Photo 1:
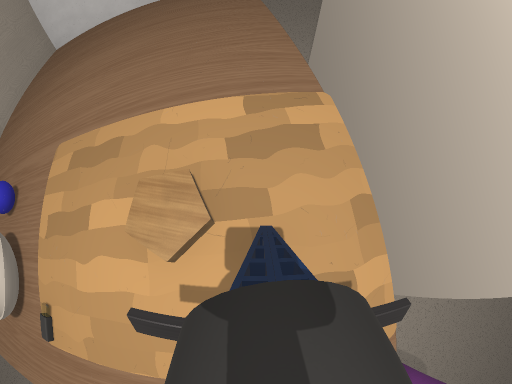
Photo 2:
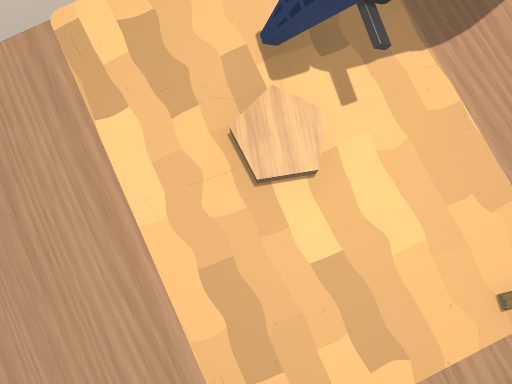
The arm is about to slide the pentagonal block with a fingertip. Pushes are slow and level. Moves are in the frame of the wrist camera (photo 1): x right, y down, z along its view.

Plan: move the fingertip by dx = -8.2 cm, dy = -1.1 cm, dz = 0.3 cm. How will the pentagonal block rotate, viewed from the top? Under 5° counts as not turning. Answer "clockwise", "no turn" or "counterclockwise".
no turn

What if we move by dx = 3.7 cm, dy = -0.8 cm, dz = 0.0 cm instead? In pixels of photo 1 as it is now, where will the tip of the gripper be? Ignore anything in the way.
(311, 224)

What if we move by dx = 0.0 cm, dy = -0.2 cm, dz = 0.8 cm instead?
(265, 230)
